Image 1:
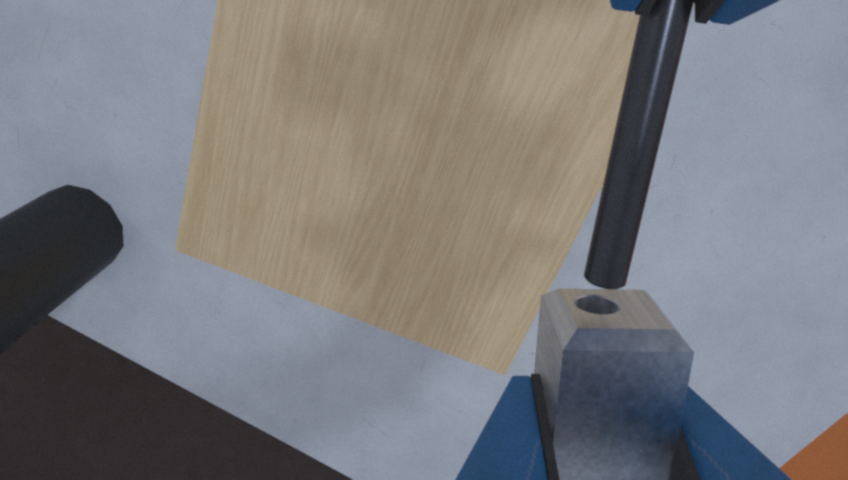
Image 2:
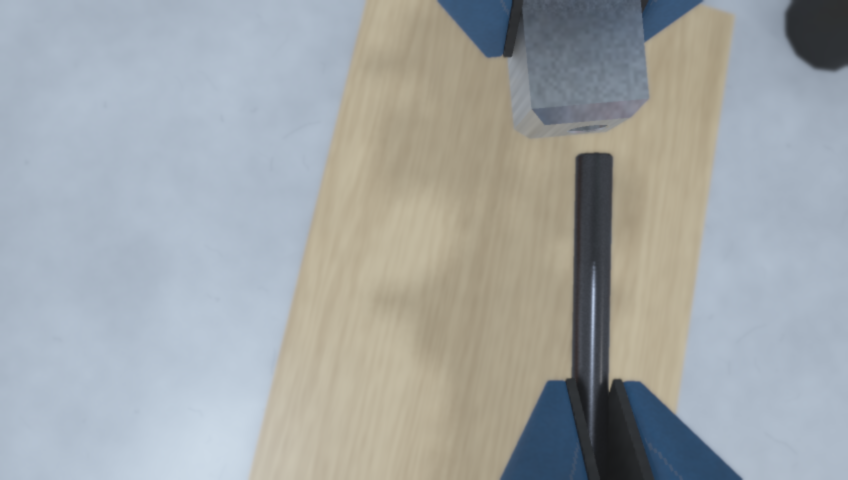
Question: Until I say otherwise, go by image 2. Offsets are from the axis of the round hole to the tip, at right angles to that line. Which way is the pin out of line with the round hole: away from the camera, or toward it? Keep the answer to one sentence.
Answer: It is out of line toward the camera.
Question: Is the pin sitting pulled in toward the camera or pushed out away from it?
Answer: Pulled in toward the camera, 2.1 mm.
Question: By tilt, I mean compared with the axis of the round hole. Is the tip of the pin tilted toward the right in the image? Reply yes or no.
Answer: yes
